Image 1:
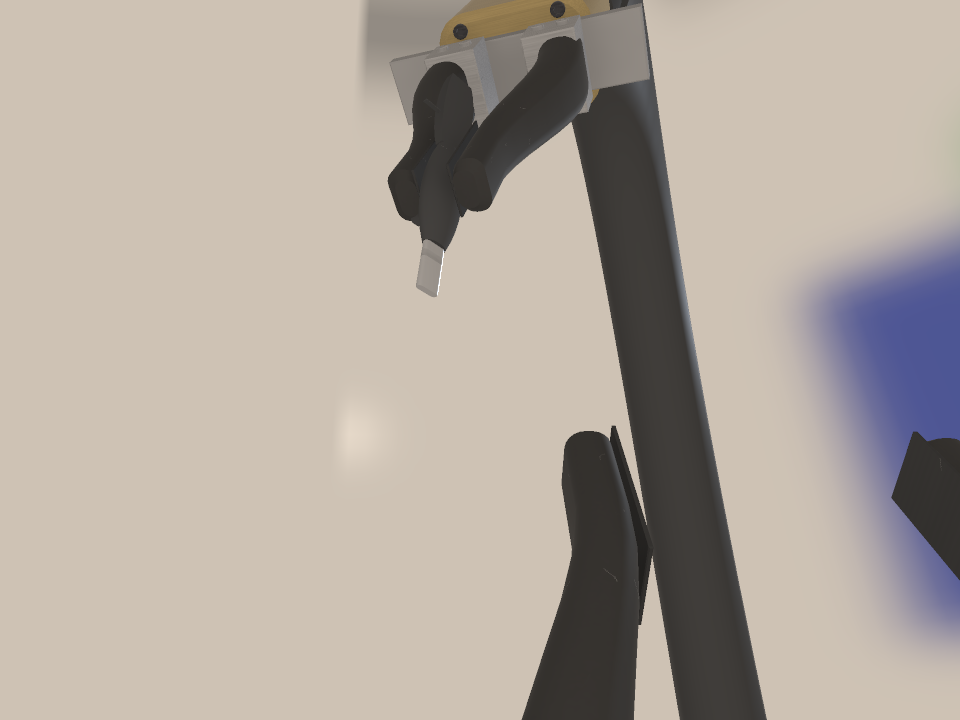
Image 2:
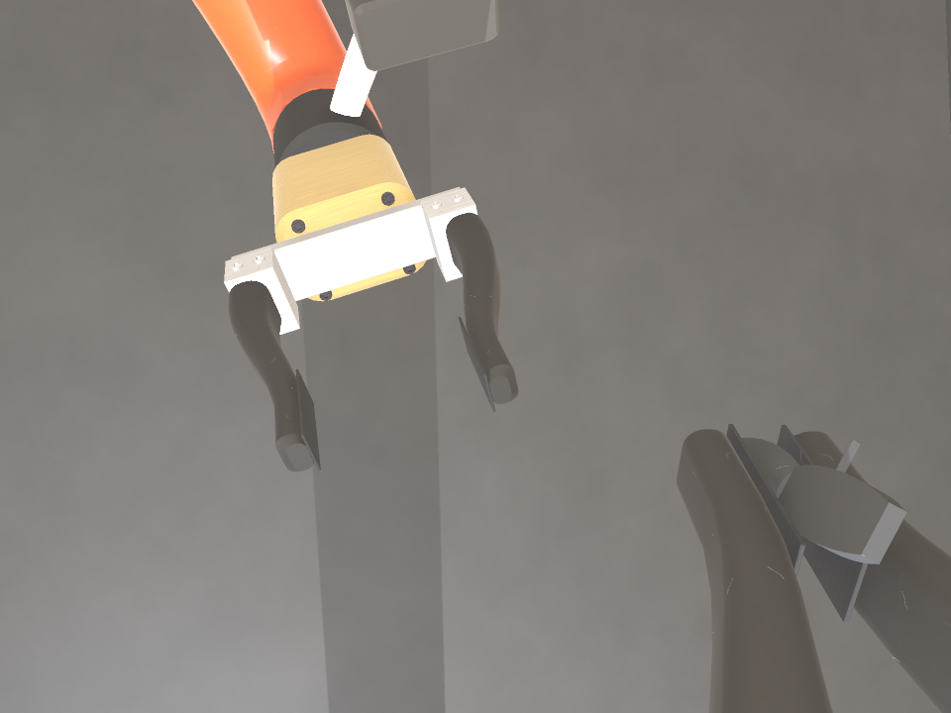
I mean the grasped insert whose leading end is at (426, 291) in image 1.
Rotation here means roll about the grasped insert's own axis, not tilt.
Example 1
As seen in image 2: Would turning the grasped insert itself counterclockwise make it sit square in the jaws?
Yes
